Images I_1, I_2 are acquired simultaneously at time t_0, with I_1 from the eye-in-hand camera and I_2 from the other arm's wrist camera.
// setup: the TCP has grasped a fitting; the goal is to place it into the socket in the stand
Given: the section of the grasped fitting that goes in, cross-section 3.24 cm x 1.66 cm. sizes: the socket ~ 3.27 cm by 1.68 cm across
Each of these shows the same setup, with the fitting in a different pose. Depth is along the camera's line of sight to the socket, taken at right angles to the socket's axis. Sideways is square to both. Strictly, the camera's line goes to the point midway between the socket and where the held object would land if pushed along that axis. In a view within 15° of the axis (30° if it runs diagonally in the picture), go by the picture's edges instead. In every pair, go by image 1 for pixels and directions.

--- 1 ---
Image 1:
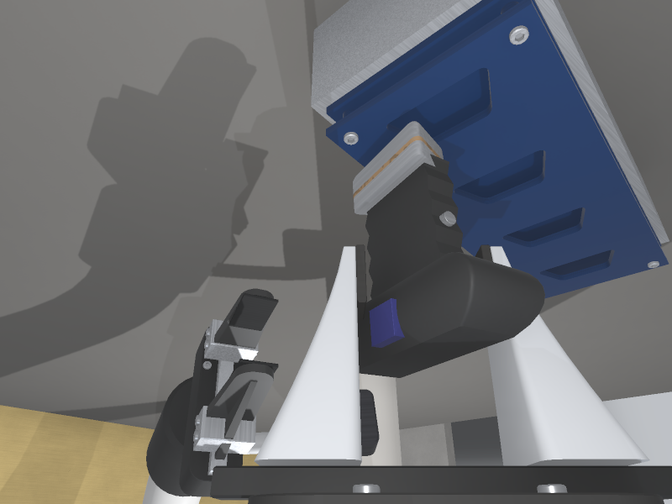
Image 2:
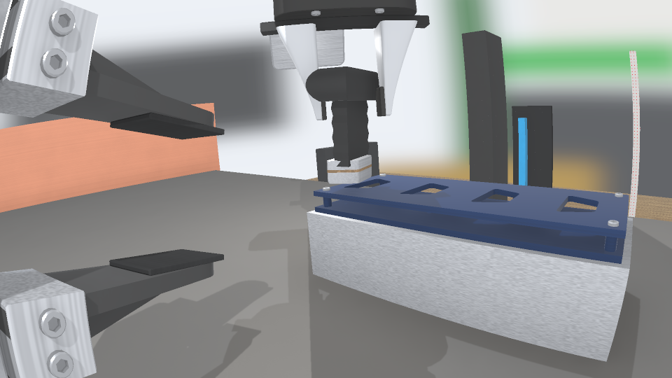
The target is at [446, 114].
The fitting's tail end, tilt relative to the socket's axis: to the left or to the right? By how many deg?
1.3° right

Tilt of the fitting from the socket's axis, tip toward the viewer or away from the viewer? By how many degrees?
2.8° toward

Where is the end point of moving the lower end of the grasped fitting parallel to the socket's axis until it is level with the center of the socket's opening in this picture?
[399, 145]

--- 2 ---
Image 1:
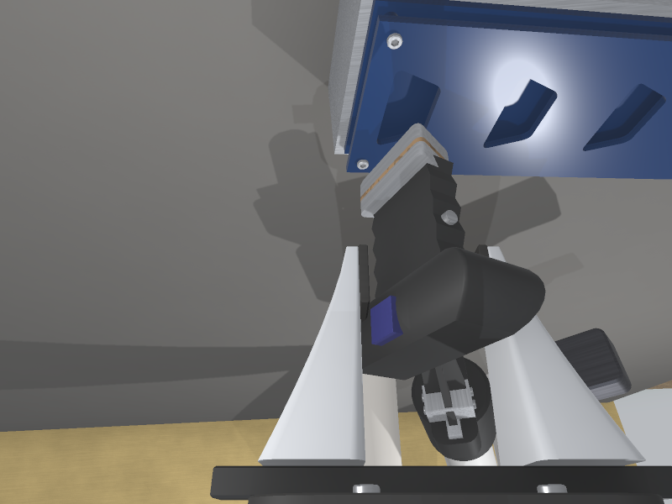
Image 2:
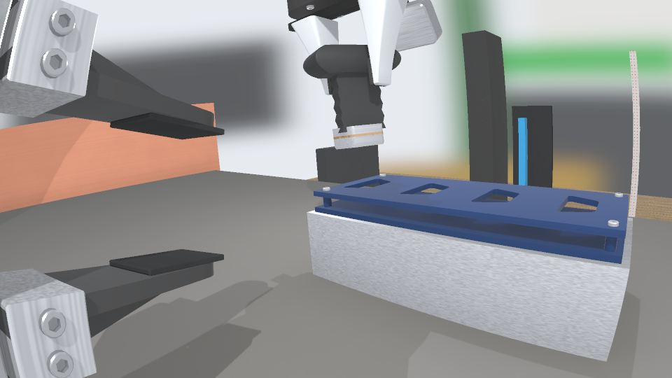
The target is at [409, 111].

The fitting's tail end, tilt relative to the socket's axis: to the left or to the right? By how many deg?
3.9° left

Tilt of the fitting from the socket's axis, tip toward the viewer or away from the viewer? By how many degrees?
1.9° away

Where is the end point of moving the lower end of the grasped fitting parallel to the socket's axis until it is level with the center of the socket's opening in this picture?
[396, 110]

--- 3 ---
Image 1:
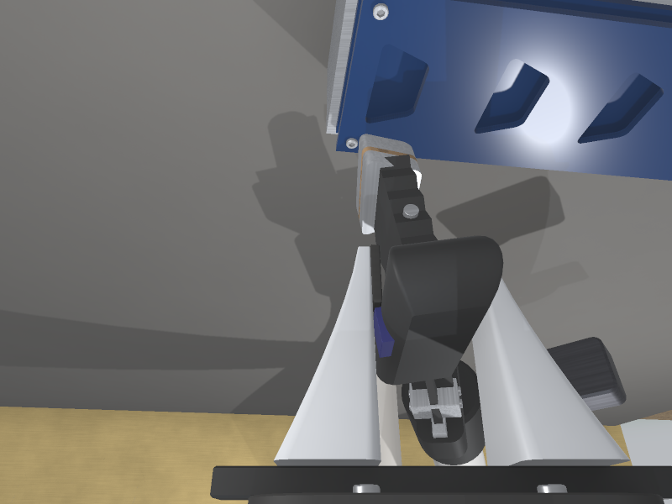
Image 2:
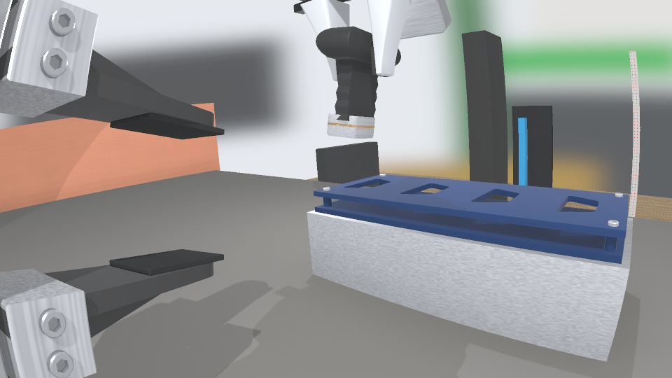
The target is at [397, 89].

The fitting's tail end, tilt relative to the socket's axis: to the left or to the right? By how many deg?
9.1° right

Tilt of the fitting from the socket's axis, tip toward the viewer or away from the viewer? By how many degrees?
2.8° away

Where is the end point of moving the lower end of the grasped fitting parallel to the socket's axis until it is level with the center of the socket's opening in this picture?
[377, 104]

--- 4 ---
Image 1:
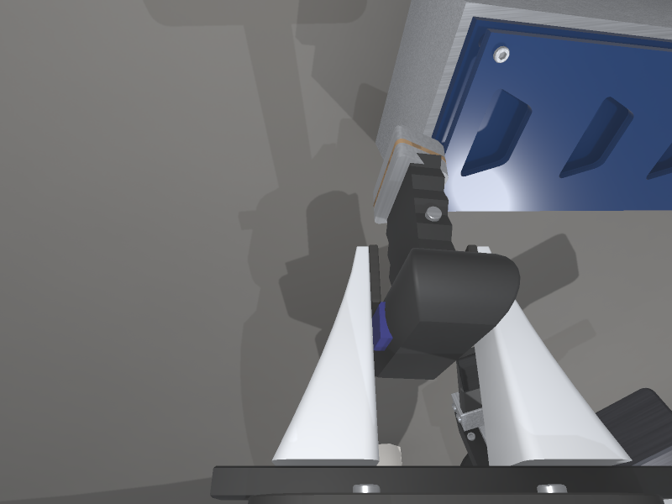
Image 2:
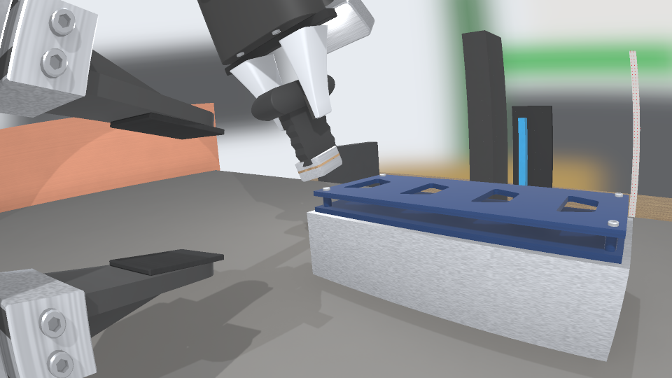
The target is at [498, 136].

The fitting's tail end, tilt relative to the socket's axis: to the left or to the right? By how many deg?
17.5° left

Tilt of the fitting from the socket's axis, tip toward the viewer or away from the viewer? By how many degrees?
4.0° toward

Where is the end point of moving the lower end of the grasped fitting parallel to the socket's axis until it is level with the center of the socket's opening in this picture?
[401, 150]

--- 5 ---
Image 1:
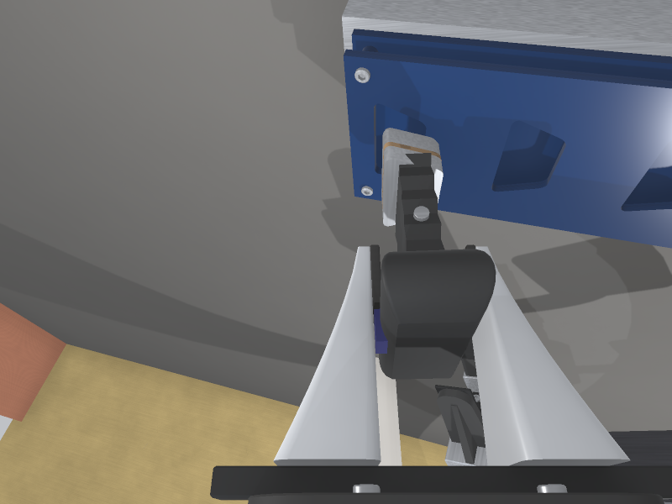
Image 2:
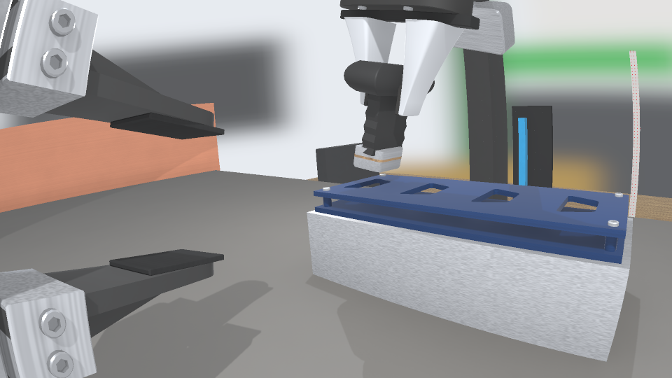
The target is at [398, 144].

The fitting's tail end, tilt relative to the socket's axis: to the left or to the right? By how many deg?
15.1° right

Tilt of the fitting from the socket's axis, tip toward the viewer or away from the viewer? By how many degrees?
1.7° away

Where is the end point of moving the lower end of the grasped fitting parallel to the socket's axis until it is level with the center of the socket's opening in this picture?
[414, 138]
